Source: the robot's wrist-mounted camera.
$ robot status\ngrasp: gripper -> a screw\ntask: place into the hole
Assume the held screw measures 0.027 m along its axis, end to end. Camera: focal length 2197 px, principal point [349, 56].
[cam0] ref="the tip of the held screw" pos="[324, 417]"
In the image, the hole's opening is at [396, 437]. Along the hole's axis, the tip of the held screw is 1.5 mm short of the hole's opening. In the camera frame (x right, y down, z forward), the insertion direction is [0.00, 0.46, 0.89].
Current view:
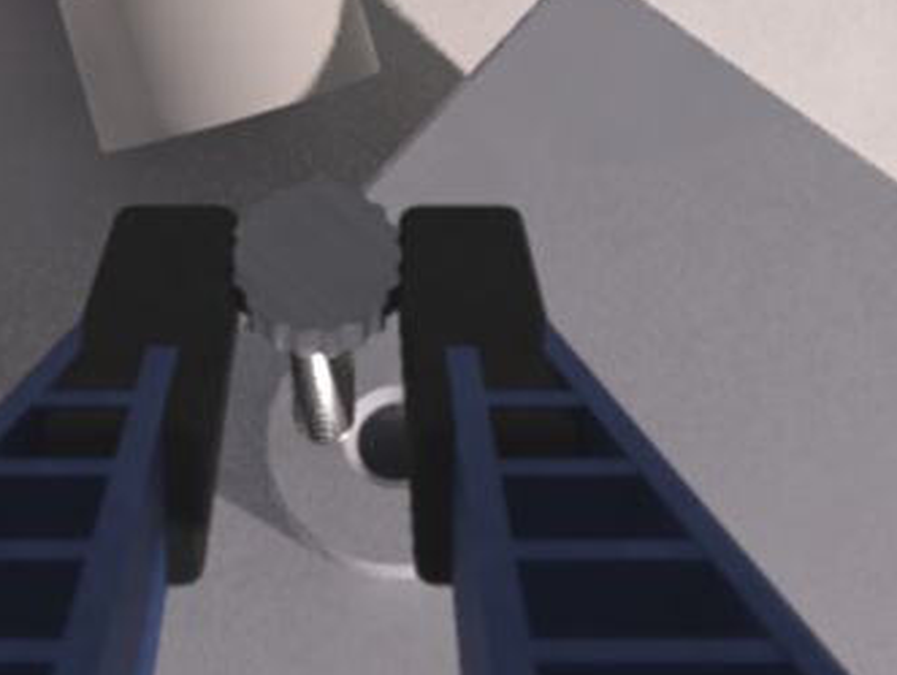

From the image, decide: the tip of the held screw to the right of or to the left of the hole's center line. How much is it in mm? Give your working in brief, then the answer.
Tip at [324, 417], hole at [396, 437]
Gap along the axis ≈ 1.5 mm
Pushed straight in, it lands at [324, 423]
Its miss has a component of 71.9 px to the left
Scale that way ≈ 12.54 px/mm
Offset = 71.9 / 12.54 = 5.7 mm
=> Left, 5.7 mm
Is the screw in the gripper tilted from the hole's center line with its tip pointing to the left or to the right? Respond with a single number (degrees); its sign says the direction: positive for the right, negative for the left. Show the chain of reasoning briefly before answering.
Tip at [324, 417]
20 mm back along its center line: [319, 303]
If it were straight, that would be at [321, 329]
The difference has a component of 3.3 px to the left
At about 14.0 px/mm, that's 3.3 / 14.0 = 0.2 mm
Its rear end leans asin(0.2 / 20) = 1° that way, so its tip points to the right
=> 1
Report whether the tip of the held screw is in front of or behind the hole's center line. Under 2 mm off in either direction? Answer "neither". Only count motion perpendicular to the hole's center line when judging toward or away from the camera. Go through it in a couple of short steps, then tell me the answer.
Tip at [324, 417], hole at [396, 437]
Gap along the axis ≈ 1.5 mm
Pushed straight in, it lands at [324, 423]
Its miss has a component of 13.2 px away from the viewer
Scale that way ≈ 12.12 px/mm
Offset = 13.2 / 12.12 = 1.1 mm
=> neither
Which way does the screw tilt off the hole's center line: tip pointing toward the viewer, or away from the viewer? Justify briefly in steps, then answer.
If it were straight, the screw would be seen about 18° from end-on
It's seen about 24° from end-on
Its rear end leans 24 - 18 = 6° away from the viewer, so its tip points toward the viewer
=> Toward
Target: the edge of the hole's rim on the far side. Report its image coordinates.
[396, 398]
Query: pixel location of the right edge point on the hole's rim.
[437, 438]
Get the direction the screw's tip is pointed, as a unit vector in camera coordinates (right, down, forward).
[0.01, 0.55, 0.84]
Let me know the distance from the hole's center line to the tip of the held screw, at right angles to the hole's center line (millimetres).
5.8 mm
